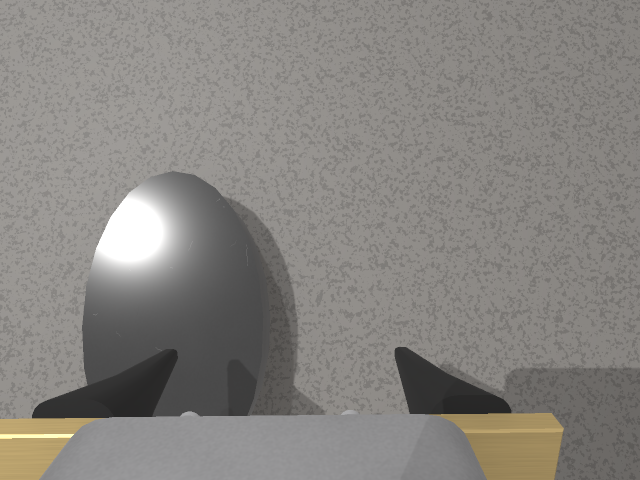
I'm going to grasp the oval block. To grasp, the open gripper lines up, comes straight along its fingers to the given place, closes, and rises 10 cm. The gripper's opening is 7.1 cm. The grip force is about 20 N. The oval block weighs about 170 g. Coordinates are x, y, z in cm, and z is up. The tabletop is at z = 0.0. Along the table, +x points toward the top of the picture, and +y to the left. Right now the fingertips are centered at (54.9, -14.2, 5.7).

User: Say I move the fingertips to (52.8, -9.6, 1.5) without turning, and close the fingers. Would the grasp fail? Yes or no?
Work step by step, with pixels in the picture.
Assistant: Open fingertips: (96, 396) and (267, 395)
Their height above the table: 1.5 cm
Way in: clear.
The fingers overlap it by 1.4 cm from their tips.
Width at the pads: 6.2 cm
Once gripped, the pads press on it about 20° from head-on.
Weight: about 170 g
Center of mass: (183, 320)
The pads can hold that.
Answer: No
